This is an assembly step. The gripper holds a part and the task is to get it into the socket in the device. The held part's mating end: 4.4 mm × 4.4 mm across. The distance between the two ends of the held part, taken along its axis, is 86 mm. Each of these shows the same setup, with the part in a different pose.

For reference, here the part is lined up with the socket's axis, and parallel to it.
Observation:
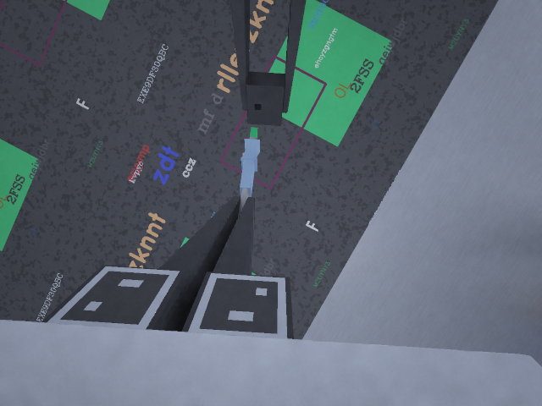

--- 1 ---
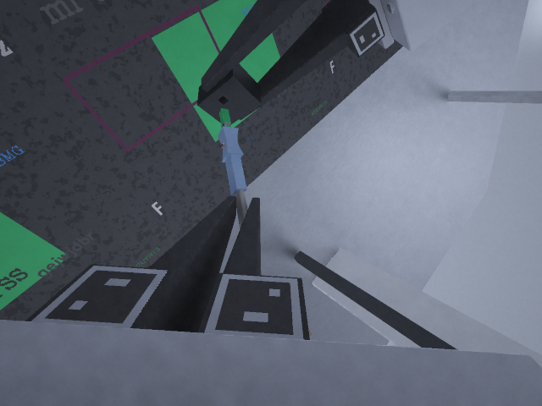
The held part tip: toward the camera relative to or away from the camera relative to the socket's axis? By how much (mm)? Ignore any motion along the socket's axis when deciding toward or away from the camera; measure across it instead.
toward, 1.9 mm

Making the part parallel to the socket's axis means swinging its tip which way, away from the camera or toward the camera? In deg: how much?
away, 8°

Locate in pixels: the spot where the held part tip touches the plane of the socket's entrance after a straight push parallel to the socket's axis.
(224, 97)

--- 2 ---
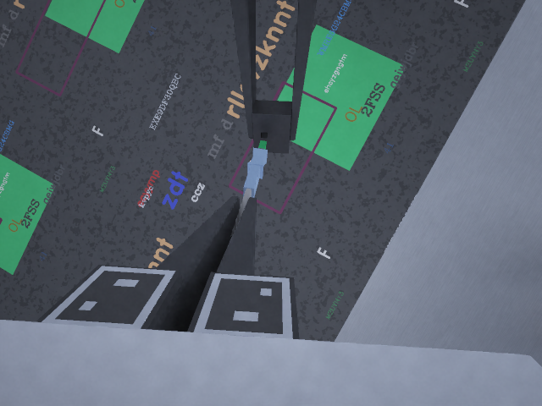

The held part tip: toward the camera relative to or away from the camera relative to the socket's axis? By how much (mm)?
away, 2.9 mm

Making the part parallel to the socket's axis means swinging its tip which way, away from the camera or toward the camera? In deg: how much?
toward, 6°

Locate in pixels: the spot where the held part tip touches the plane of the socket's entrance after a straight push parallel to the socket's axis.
(264, 138)

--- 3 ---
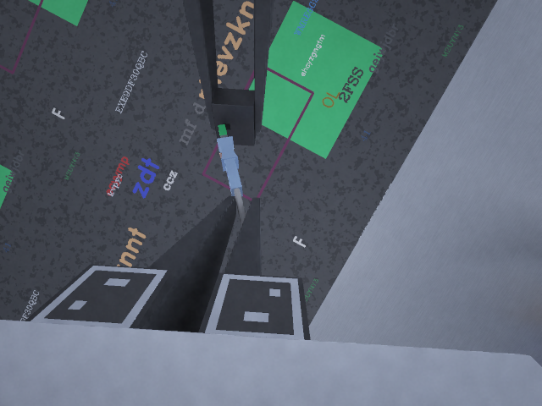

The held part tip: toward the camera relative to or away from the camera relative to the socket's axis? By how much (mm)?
toward, 0.5 mm

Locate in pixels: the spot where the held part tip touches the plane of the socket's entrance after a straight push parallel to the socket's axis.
(222, 124)

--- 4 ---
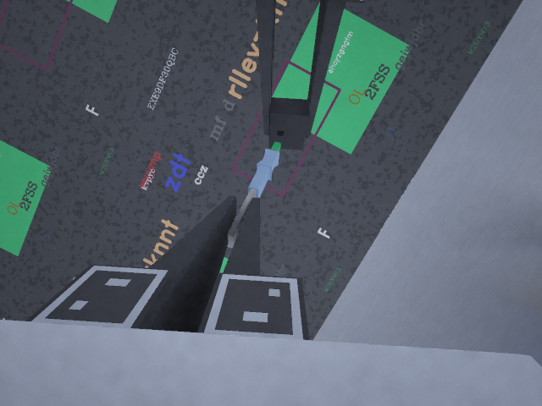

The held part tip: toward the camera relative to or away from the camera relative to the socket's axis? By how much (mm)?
away, 0.1 mm

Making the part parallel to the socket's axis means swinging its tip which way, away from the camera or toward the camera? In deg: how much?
toward, 13°

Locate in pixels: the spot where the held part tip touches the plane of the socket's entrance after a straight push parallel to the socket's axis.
(278, 133)

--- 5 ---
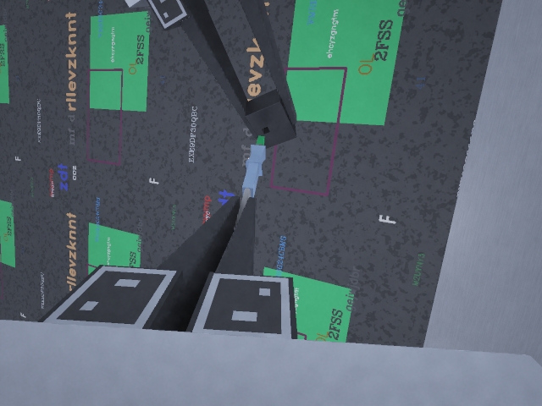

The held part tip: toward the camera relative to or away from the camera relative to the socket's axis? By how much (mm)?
toward, 1.1 mm

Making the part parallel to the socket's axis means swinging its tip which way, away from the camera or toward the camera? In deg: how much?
toward, 4°

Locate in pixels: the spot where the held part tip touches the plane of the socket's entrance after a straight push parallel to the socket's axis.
(261, 129)
